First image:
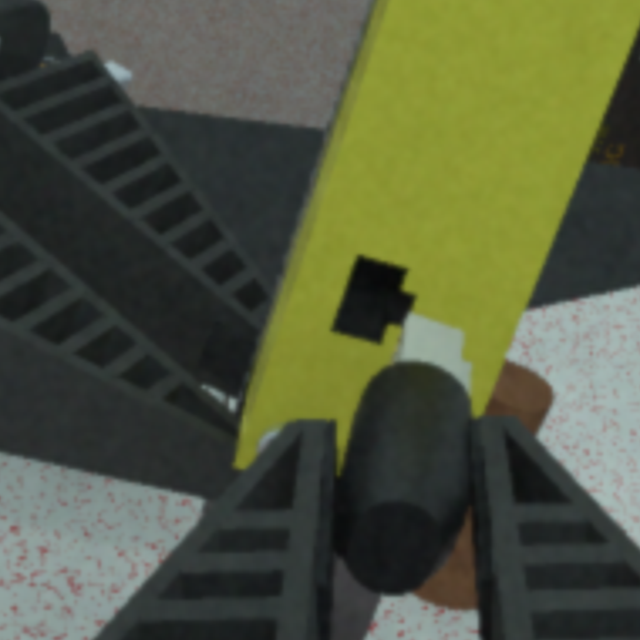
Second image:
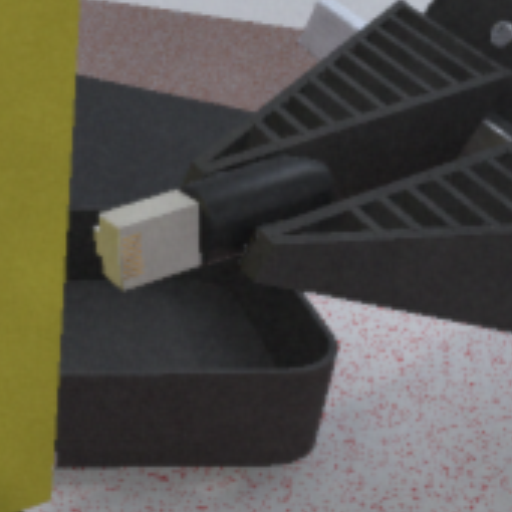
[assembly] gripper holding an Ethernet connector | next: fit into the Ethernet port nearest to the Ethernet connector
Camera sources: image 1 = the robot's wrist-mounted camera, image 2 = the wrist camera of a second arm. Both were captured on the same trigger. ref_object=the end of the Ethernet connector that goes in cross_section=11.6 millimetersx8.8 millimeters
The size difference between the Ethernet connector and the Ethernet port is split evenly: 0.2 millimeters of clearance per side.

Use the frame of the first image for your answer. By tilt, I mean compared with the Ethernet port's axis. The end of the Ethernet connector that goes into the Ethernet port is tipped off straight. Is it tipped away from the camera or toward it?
away
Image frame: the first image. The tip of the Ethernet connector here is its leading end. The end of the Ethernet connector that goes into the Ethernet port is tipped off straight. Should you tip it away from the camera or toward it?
toward
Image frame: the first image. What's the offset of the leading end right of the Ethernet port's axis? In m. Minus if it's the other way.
0.0062
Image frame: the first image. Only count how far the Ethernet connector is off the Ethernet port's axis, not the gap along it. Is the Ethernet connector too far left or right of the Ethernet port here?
right
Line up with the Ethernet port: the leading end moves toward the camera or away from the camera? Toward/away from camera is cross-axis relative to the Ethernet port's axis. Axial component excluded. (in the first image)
away
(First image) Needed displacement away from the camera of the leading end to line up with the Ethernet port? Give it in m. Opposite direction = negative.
0.0024
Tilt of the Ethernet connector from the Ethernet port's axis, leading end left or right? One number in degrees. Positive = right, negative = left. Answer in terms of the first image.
3
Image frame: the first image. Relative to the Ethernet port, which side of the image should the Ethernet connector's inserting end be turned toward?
Left
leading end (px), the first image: [418, 365]
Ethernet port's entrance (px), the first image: [369, 300]
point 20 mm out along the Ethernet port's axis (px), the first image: [363, 388]
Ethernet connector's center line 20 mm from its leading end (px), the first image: [408, 442]
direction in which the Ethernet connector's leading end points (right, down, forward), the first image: [0.02, -0.20, 0.98]
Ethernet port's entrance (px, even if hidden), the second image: [27, 313]
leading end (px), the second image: [110, 252]
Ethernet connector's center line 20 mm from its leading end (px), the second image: [215, 218]
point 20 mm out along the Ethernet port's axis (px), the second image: [134, 285]
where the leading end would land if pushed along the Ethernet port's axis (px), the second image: [11, 276]
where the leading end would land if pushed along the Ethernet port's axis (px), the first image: [418, 285]
